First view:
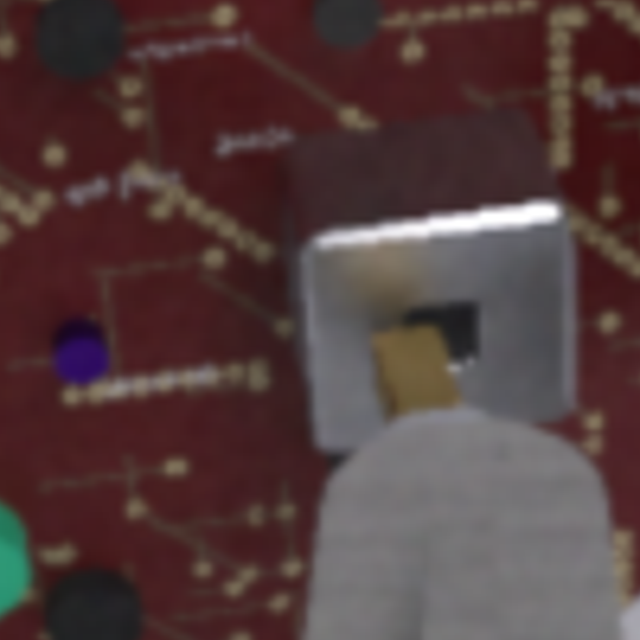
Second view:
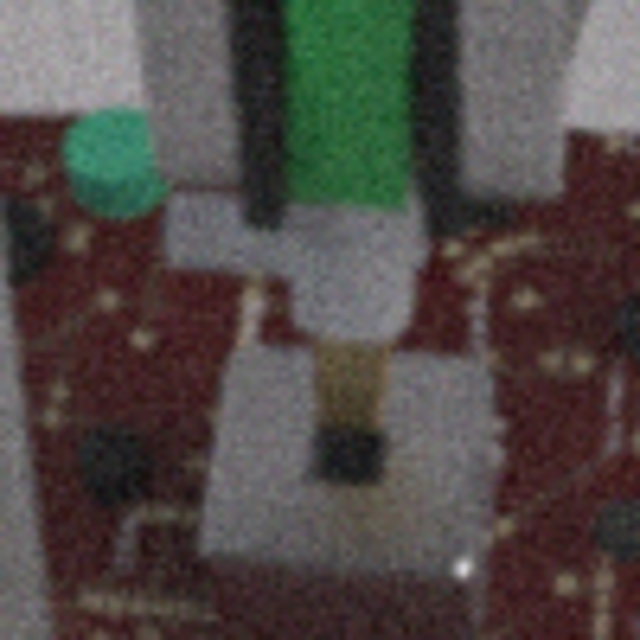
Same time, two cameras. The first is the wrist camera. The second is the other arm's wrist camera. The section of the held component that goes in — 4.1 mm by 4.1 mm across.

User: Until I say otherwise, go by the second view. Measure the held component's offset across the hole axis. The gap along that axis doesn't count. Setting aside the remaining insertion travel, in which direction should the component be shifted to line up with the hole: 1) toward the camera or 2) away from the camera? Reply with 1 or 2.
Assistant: 1

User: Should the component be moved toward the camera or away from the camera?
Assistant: toward the camera

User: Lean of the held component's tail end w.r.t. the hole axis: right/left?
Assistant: Right

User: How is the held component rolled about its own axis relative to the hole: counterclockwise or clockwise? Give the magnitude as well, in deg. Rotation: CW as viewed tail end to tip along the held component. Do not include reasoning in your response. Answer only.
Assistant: 1° clockwise

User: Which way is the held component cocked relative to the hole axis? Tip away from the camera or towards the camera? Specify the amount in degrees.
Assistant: 1° away

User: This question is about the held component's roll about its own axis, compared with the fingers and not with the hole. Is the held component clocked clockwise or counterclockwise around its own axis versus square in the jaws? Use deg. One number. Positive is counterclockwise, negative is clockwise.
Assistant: -1
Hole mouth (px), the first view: (442, 335)
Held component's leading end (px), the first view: (406, 357)
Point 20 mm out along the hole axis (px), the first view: (505, 545)
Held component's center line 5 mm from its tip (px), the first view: (420, 402)
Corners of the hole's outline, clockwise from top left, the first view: (402, 309), (479, 299), (482, 362), (405, 372)
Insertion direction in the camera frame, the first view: [-0.19, -0.64, 0.74]
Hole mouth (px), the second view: (347, 453)
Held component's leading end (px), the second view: (352, 402)
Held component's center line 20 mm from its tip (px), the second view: (354, 192)
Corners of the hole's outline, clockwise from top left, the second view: (312, 419), (390, 424), (382, 487), (303, 482)
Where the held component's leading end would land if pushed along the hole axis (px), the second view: (354, 419)
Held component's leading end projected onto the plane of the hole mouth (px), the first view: (401, 339)
